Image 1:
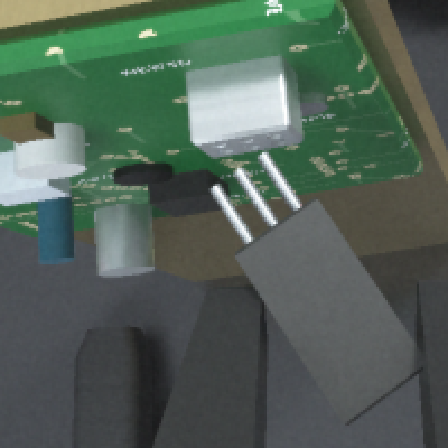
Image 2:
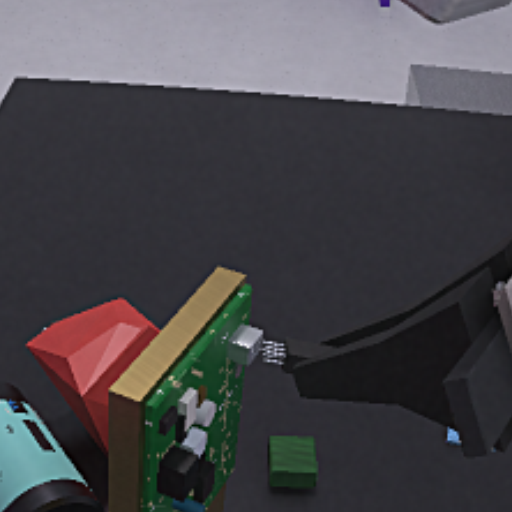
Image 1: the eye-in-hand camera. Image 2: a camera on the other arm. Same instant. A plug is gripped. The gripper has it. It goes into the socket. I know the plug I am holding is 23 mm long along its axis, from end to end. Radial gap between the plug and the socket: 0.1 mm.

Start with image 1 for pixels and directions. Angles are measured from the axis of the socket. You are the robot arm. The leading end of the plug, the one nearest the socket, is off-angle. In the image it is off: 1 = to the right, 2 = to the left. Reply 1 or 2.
2

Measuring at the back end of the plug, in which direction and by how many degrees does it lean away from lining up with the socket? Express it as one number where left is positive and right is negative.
-27.7°

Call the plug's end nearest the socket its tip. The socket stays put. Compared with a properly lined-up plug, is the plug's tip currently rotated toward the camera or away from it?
The tip is rotated 5.7° toward the camera.

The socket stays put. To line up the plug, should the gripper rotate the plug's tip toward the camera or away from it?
Rotate the tip 5.7° away from the camera.

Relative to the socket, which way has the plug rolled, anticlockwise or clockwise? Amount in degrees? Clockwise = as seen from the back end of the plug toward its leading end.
9.5 deg clockwise

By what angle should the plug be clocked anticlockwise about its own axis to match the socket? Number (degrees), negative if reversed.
9.5
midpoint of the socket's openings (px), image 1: (249, 144)
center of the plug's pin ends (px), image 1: (239, 172)
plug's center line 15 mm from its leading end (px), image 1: (333, 315)
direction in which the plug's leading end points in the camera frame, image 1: [-0.57, -0.80, 0.20]
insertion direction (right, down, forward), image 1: [-0.13, -0.92, 0.37]
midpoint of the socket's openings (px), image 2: (256, 348)
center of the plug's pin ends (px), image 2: (263, 350)
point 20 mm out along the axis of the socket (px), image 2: (322, 371)
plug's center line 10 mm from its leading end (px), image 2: (298, 357)
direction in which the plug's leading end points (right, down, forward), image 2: [-0.98, -0.20, -0.04]
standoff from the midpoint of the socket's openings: 2.6 mm
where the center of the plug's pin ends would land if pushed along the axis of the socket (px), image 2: (255, 348)
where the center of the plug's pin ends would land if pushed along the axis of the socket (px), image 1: (236, 143)

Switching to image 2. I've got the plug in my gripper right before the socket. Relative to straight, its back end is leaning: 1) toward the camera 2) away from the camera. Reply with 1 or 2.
2
